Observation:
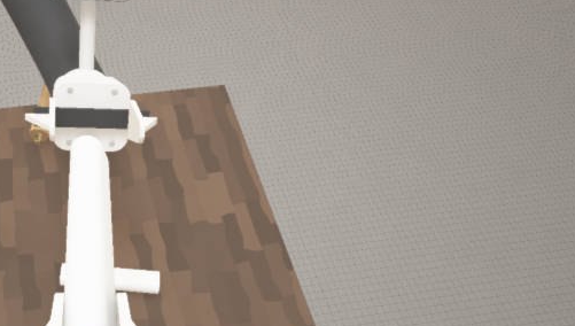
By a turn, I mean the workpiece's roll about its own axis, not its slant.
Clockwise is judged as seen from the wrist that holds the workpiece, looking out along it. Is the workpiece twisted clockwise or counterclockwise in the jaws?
Counterclockwise
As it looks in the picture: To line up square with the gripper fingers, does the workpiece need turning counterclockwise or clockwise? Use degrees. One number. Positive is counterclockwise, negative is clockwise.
-19
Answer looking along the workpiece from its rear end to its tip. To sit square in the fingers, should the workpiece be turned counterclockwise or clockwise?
Clockwise
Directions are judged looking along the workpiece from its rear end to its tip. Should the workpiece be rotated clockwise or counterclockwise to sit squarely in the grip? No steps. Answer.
Clockwise
